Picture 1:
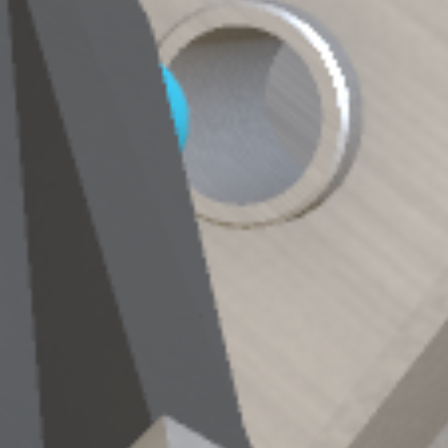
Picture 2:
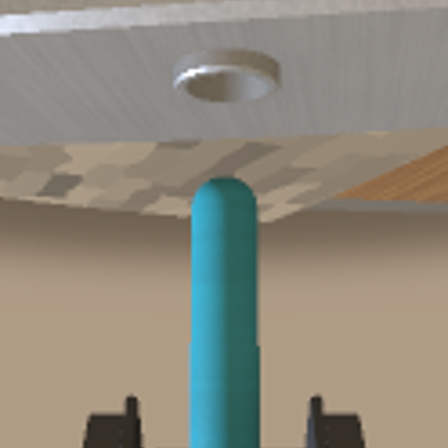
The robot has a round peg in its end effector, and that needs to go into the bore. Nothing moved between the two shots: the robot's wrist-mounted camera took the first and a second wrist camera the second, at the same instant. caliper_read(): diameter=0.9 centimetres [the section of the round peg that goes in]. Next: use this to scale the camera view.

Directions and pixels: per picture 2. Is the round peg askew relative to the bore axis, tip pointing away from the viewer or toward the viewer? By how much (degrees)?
0°
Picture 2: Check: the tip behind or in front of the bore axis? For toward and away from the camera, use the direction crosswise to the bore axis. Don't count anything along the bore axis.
Behind
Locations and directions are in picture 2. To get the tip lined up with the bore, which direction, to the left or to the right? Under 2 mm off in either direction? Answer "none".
none
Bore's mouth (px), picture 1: (237, 115)
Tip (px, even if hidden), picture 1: (146, 117)
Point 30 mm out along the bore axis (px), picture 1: (11, 155)
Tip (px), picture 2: (224, 177)
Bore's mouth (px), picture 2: (227, 88)
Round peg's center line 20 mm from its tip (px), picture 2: (224, 324)
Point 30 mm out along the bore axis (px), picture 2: (227, 303)
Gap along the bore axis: 12.6 mm
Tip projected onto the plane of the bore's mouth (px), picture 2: (224, 90)
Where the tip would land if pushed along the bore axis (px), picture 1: (232, 103)
